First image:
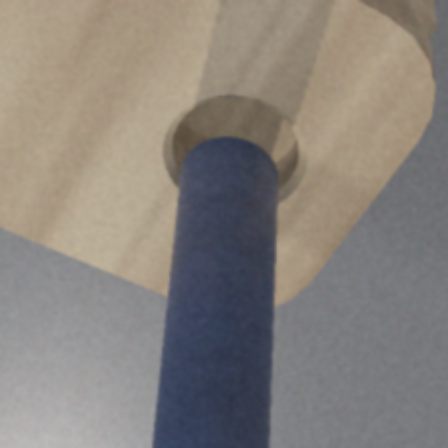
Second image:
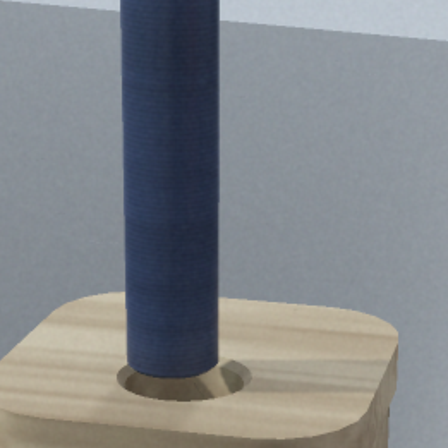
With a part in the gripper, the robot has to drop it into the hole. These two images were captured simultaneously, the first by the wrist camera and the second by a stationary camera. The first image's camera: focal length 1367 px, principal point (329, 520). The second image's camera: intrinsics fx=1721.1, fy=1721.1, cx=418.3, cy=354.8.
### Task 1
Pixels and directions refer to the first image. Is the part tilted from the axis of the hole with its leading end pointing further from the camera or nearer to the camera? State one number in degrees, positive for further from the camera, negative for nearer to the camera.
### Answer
0

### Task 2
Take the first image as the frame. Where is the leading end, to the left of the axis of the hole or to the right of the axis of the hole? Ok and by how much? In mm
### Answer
0.5 mm left

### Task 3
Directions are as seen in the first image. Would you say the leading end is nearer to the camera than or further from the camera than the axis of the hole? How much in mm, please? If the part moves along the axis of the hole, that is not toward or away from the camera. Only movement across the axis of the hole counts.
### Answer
1.4 mm further

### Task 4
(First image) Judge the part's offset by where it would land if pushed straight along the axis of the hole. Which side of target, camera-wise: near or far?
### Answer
Far.
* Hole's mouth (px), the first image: (235, 156)
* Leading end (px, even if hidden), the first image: (229, 174)
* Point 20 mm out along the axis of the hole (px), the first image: (227, 273)
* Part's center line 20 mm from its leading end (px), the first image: (221, 292)
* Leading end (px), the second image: (173, 364)
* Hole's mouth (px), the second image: (184, 376)
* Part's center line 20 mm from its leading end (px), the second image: (171, 209)
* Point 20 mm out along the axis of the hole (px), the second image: (183, 221)
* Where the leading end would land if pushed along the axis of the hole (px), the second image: (173, 375)
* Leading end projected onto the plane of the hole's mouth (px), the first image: (230, 166)
